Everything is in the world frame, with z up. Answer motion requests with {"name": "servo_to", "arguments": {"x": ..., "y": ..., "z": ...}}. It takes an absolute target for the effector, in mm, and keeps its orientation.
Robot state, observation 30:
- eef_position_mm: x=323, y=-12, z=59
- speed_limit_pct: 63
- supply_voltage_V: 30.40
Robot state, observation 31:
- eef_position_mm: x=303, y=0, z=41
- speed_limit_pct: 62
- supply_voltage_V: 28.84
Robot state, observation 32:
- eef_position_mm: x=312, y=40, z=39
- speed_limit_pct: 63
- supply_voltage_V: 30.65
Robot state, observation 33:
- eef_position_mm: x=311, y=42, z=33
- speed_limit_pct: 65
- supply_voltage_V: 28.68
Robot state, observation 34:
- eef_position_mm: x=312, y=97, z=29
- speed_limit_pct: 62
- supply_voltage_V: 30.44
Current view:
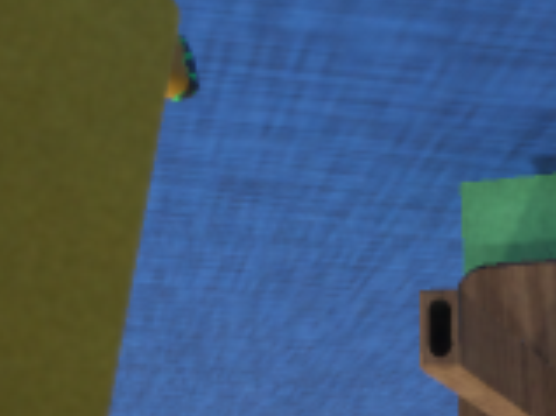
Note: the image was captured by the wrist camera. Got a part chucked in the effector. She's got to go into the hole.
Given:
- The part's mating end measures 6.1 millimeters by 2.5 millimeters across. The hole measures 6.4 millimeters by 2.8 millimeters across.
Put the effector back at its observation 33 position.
{"name": "servo_to", "arguments": {"x": 311, "y": 42, "z": 33}}
